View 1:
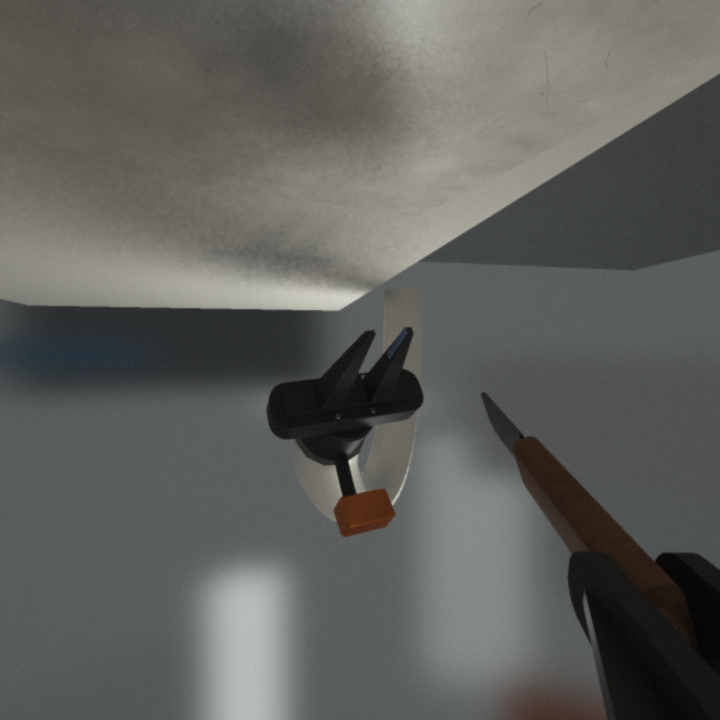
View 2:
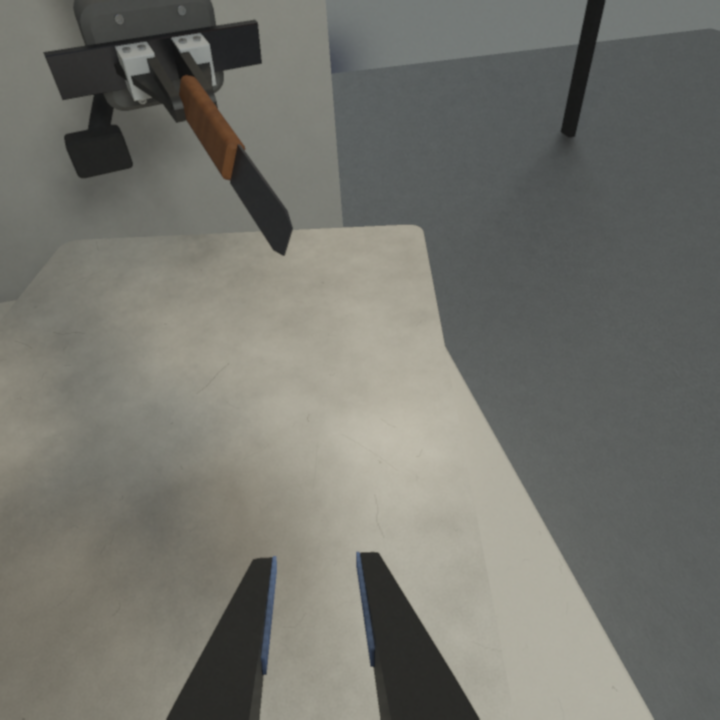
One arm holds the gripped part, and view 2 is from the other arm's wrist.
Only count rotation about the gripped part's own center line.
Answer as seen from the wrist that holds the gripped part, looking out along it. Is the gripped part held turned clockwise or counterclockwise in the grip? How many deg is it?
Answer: 19.8° counterclockwise

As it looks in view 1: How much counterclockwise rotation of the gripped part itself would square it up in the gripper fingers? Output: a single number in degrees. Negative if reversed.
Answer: -19.8
